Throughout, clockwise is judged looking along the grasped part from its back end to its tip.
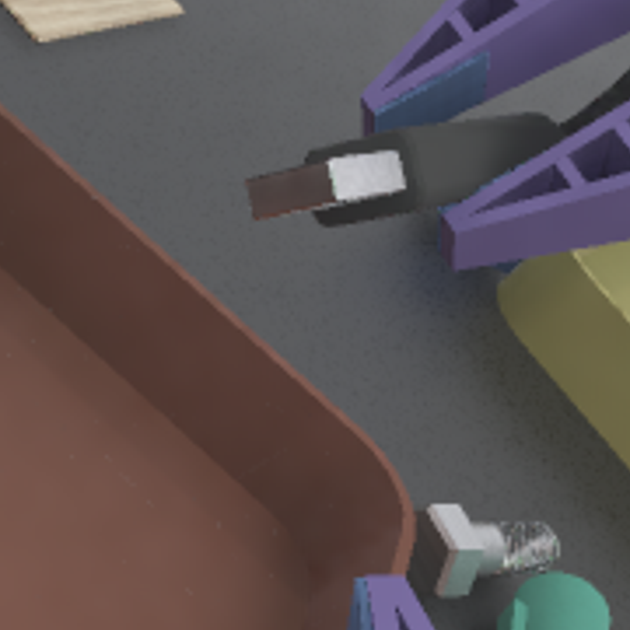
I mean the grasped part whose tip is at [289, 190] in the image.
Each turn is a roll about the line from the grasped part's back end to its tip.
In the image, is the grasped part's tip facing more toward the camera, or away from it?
toward
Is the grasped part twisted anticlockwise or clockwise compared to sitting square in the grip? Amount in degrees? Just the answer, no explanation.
27.7 degrees anticlockwise
